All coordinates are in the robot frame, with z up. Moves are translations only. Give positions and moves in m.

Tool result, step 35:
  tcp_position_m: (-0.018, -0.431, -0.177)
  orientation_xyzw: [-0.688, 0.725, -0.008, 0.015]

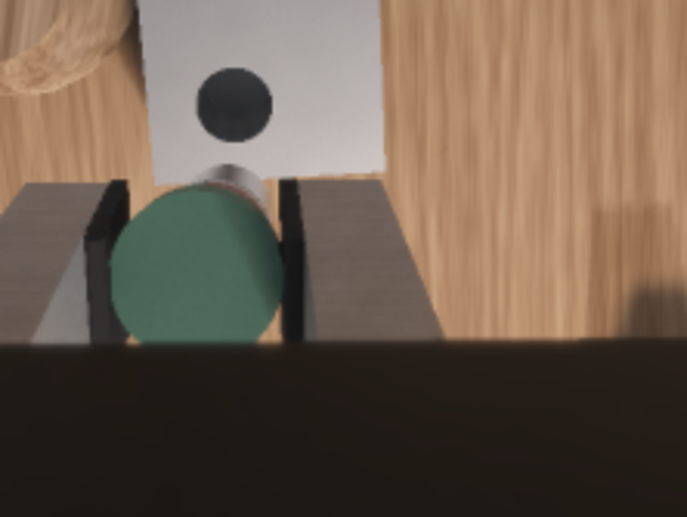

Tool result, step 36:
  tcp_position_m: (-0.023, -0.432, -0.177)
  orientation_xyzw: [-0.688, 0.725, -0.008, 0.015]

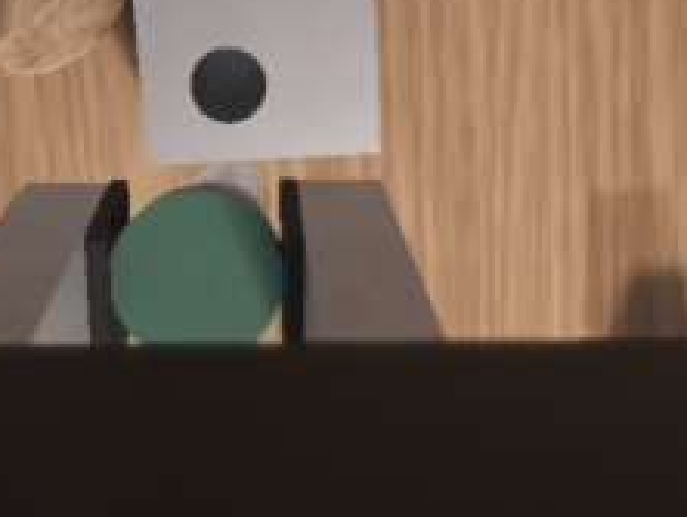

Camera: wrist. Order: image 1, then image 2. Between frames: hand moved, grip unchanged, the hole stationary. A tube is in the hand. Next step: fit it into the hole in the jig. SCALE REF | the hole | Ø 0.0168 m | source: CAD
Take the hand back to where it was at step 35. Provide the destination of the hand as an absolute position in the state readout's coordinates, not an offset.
(-0.018, -0.431, -0.177)
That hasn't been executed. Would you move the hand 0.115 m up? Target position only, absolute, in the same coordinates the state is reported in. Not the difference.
(-0.023, -0.432, -0.062)
